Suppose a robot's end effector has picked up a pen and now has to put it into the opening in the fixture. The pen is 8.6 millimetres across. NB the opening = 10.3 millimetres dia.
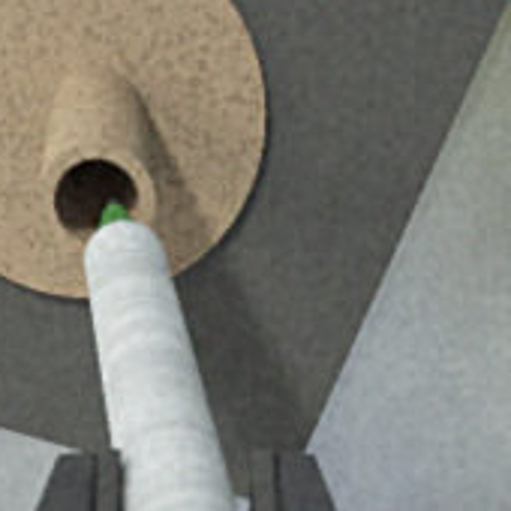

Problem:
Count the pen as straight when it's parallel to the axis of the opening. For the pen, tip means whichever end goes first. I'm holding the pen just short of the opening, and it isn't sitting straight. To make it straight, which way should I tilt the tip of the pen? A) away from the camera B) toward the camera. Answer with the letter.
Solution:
A

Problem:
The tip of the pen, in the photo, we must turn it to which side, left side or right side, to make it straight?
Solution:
right

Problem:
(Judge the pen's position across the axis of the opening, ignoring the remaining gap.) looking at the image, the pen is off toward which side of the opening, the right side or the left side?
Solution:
the right side
